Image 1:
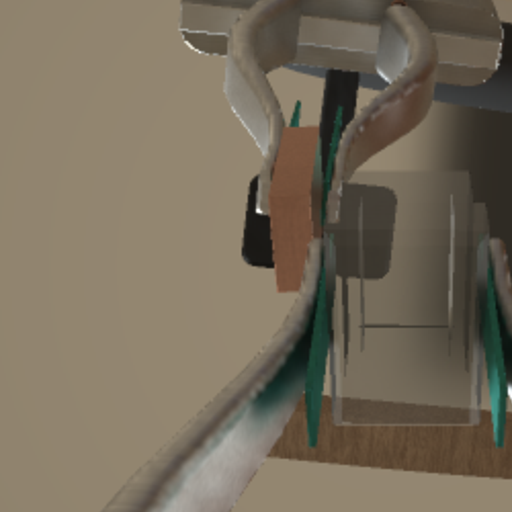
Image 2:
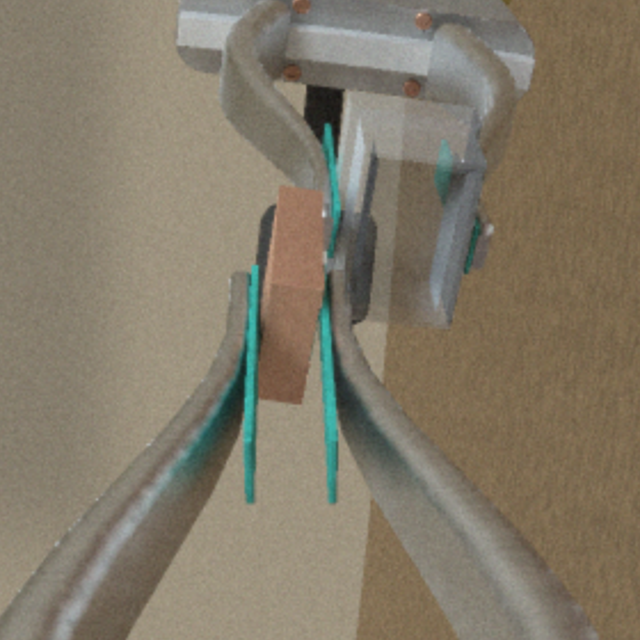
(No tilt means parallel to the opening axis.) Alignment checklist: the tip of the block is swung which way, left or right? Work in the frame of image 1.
right

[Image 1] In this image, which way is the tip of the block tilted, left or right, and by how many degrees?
Right, 2 degrees

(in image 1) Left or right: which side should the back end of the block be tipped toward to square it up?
Right

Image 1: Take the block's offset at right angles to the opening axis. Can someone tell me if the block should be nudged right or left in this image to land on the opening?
It should be nudged right.

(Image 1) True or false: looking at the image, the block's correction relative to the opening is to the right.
True

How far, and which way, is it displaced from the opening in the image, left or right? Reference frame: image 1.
19.7 mm left
